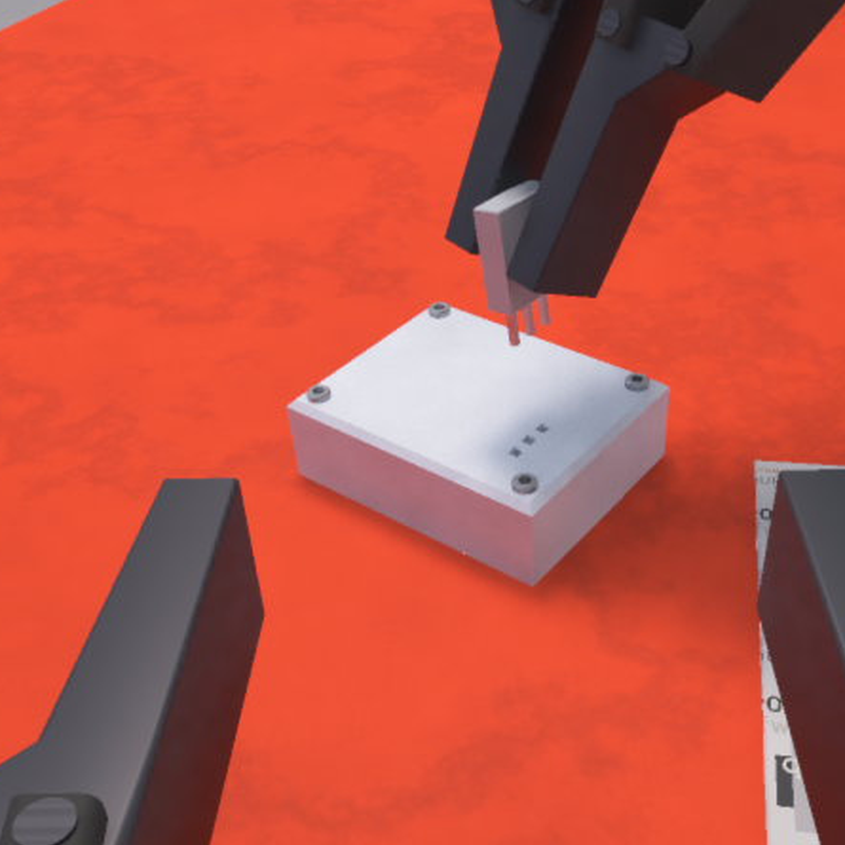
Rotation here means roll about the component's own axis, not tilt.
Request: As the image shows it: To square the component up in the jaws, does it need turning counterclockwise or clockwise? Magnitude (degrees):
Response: clockwise, 9°
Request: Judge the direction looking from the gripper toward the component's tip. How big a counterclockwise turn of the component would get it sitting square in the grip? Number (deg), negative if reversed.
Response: -9
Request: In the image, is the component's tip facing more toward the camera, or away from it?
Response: away
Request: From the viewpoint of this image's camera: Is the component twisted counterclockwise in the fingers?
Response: yes
